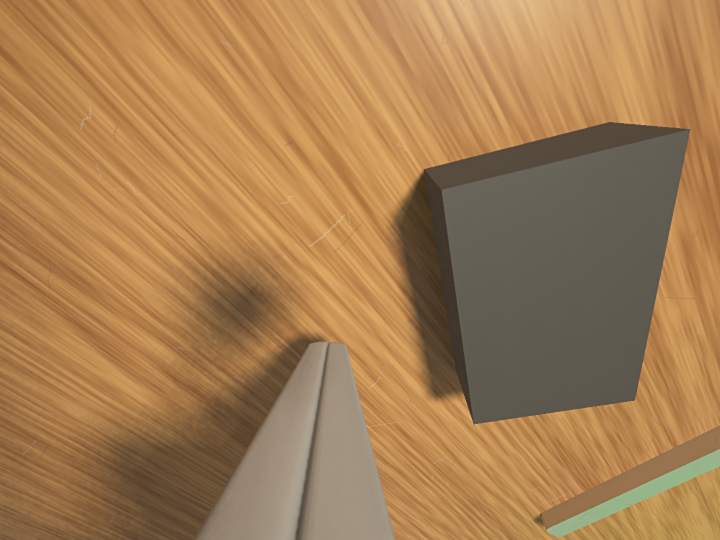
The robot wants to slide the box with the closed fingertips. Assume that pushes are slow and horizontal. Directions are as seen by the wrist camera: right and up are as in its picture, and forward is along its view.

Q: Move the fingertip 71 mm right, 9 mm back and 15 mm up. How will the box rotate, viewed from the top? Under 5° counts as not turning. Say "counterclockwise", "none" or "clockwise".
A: none
